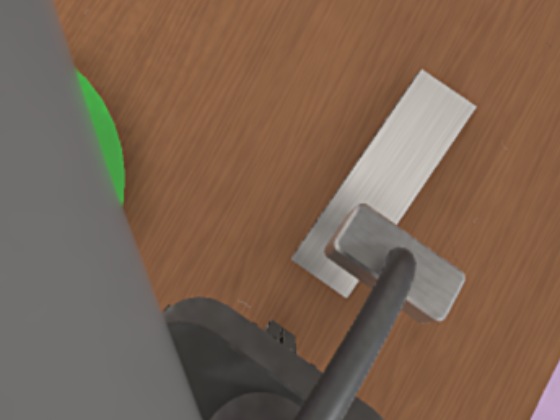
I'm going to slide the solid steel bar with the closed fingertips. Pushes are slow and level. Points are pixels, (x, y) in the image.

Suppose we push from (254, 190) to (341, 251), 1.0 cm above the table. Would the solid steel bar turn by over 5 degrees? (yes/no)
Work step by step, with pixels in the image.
In the image, it goes mostly right.
The center of mass is at (382, 182).
The push's line passes below the center of mass.
Pushing right, below the center of mass, turns it counterclockwise.
Answer: yes
